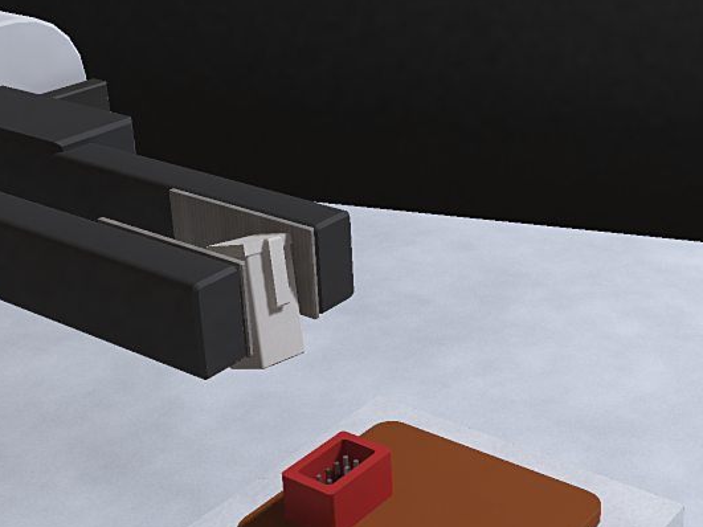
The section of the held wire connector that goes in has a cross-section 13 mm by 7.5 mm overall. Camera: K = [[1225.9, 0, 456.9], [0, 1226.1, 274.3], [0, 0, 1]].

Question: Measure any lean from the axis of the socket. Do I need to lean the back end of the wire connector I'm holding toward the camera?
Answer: Yes.
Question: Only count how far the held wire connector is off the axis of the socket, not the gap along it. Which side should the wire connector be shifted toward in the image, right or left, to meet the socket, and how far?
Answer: Right, 10.8 mm
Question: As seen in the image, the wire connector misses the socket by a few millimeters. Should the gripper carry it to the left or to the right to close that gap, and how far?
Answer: To the right, 10.8 mm
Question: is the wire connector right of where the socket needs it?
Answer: no
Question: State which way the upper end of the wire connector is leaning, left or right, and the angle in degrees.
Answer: Left, 3 degrees
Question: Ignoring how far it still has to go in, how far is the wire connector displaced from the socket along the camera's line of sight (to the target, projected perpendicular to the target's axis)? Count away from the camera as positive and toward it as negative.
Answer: +3.2 mm
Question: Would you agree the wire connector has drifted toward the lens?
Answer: No
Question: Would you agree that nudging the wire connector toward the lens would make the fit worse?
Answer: No
